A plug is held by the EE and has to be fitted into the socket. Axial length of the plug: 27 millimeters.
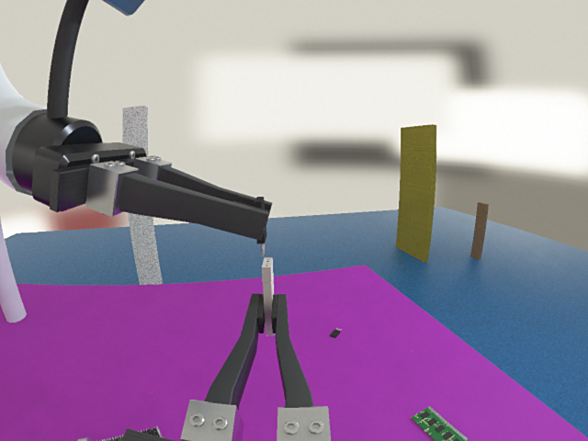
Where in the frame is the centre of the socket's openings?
[267, 262]
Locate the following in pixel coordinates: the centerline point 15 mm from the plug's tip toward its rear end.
[260, 223]
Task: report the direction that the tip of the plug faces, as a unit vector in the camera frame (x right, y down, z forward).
[0.05, 0.97, 0.25]
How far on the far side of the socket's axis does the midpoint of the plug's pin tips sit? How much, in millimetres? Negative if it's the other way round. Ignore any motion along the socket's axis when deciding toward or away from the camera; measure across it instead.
2
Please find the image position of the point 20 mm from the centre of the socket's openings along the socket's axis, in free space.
[265, 222]
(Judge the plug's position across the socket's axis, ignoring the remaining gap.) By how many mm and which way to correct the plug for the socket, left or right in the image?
2 mm right
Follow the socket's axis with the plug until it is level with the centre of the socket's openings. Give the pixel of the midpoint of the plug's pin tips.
[263, 260]
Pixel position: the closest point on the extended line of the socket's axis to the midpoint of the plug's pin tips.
[267, 254]
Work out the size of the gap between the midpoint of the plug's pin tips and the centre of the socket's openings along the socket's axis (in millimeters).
4
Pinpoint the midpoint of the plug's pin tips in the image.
[263, 253]
